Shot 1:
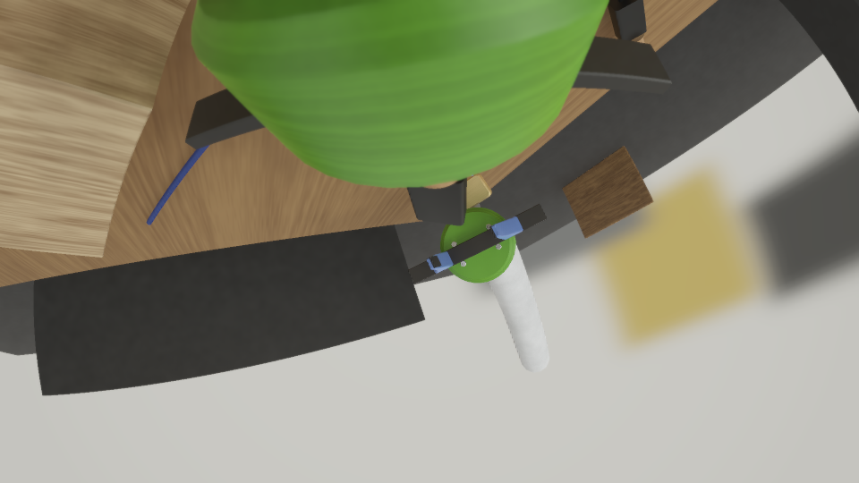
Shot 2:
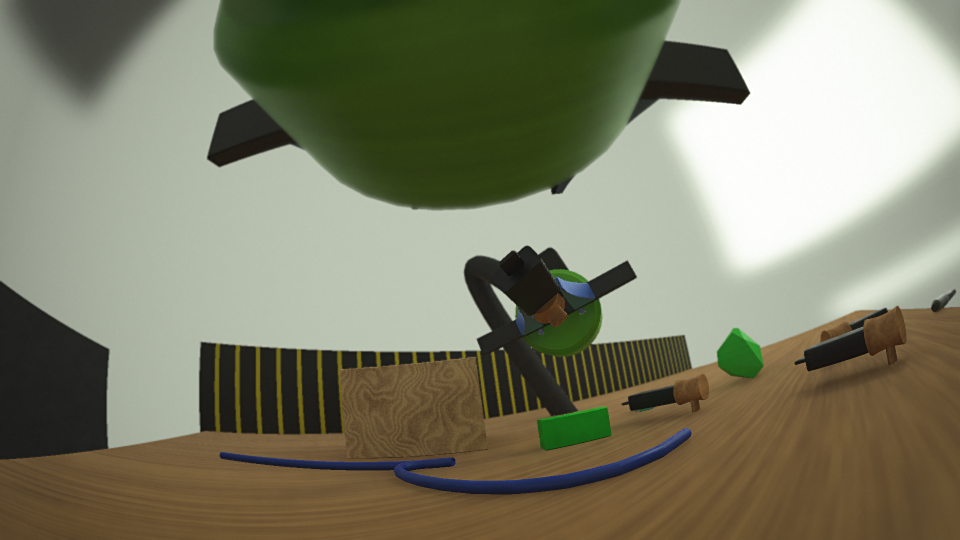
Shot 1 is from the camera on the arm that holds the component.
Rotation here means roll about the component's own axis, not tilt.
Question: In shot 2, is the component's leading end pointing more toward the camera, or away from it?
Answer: toward
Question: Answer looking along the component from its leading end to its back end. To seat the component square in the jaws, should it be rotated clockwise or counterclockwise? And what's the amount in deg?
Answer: 15° clockwise
